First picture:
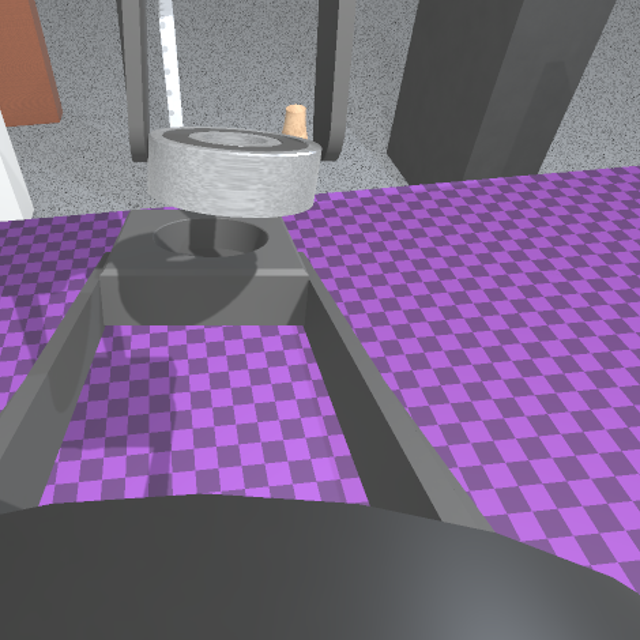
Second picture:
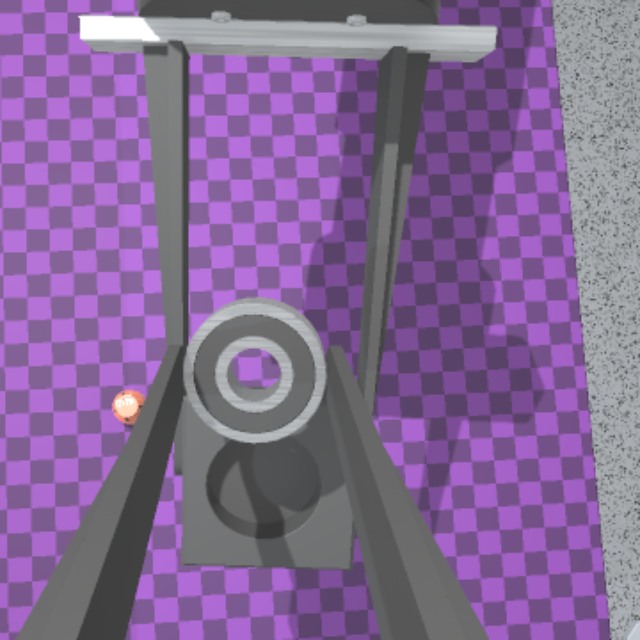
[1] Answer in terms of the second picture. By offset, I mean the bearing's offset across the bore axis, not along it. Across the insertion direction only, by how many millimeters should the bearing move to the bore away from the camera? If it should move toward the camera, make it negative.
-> +43 mm
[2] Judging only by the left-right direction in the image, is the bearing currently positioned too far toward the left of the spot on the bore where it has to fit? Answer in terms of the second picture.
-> Yes
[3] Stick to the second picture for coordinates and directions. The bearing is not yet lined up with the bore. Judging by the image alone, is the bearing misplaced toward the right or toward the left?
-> Toward the left
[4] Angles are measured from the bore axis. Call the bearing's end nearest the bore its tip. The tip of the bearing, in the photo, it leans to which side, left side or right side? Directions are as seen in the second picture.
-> right
